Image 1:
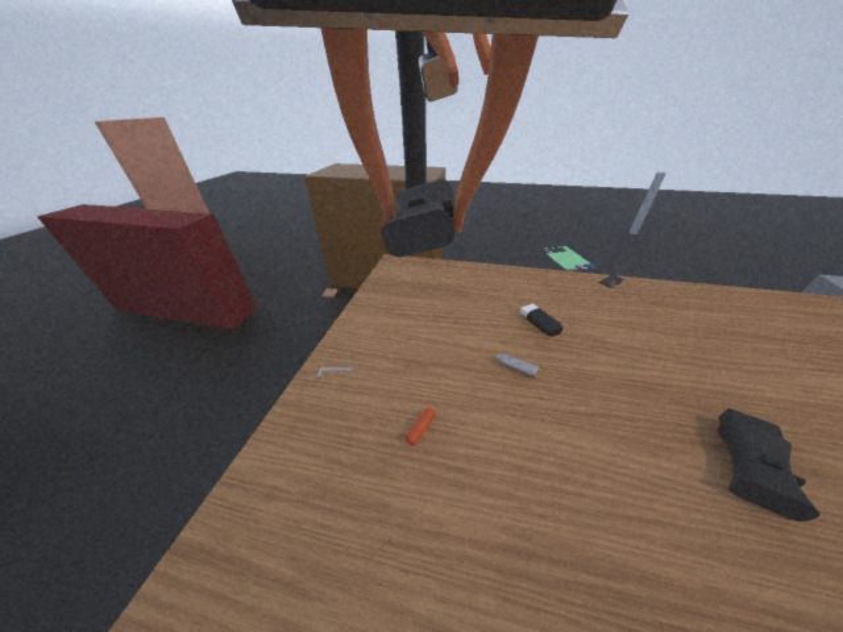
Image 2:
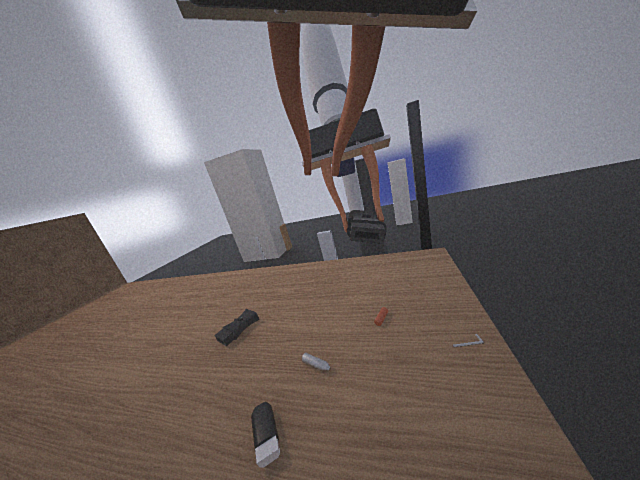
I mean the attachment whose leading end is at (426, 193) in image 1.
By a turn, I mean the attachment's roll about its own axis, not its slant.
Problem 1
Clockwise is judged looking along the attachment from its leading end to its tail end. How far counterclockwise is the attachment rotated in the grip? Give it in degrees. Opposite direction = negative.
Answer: -19
